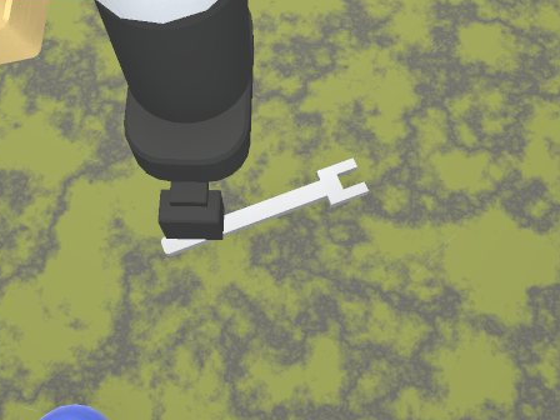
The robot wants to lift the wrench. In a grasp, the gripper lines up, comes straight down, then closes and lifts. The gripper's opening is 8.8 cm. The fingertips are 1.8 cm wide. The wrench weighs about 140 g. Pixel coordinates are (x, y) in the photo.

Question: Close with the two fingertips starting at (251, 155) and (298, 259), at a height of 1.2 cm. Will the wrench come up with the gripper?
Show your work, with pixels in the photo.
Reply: Way in: clear.
Between the pads: nothing. They close 0.5 cm short of it.
Answer: No.
